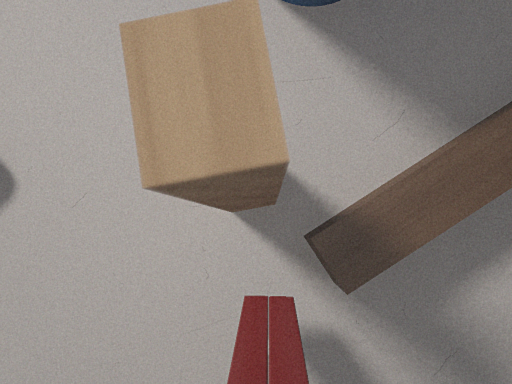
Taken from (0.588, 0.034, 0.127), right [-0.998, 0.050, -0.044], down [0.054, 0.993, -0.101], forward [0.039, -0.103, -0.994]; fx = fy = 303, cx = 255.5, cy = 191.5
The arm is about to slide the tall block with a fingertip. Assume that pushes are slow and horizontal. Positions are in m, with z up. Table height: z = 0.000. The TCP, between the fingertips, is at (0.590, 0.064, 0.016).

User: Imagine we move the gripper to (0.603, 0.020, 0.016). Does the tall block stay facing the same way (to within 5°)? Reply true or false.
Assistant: false

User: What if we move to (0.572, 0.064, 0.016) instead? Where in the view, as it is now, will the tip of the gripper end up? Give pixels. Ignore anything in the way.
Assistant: (319, 305)

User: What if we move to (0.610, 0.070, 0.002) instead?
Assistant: (218, 316)
